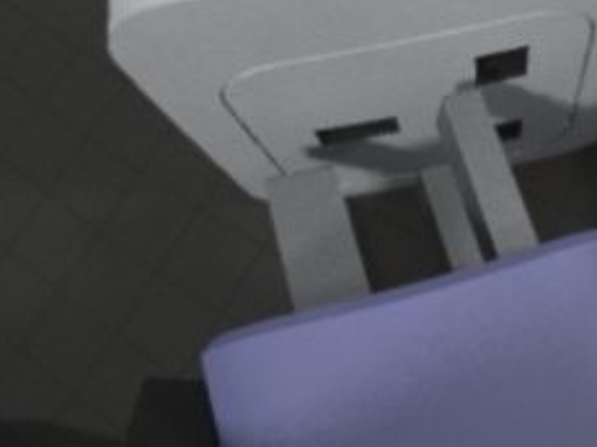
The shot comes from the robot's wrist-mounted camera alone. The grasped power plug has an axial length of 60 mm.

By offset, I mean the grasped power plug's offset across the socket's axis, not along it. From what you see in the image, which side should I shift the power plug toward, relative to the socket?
The right

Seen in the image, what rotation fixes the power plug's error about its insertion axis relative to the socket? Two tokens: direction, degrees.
anticlockwise 11

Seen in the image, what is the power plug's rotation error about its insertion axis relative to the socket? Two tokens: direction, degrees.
clockwise 11

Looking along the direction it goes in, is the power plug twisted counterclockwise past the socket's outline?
No.

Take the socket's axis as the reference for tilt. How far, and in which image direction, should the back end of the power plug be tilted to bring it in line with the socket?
8° to the left

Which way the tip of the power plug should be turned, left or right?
It should be turned to the right.
